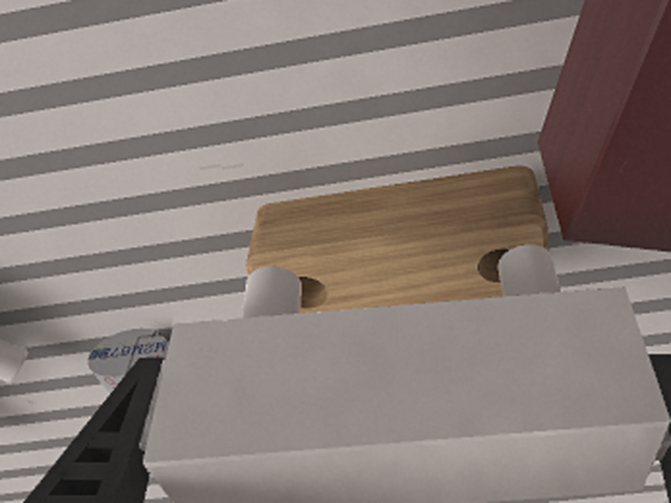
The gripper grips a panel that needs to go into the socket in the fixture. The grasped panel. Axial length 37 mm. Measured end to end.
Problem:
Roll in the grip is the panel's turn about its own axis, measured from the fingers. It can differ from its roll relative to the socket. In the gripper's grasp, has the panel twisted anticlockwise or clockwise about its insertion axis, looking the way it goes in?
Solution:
Anticlockwise
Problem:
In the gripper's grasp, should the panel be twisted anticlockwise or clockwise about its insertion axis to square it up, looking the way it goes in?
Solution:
Clockwise
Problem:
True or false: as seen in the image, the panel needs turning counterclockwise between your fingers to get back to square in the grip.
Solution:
False
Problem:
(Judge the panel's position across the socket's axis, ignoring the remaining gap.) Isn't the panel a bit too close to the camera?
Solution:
Yes
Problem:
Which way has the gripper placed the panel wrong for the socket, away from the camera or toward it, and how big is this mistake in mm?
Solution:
Toward the camera, 22 mm.
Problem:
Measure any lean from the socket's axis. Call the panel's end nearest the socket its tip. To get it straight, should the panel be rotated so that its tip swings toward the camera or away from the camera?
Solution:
Away from the camera
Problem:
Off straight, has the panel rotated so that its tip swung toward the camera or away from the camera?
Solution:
Toward the camera
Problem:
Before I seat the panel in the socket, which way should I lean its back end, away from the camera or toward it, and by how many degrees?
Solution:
Toward the camera, by 3 degrees.
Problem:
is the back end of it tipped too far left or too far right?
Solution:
right
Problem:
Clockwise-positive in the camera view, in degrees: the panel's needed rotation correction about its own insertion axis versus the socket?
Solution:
-6°
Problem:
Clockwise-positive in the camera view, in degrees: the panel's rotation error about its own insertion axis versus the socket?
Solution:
6°
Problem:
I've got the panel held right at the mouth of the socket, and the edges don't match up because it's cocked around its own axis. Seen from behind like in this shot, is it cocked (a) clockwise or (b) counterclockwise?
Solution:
a
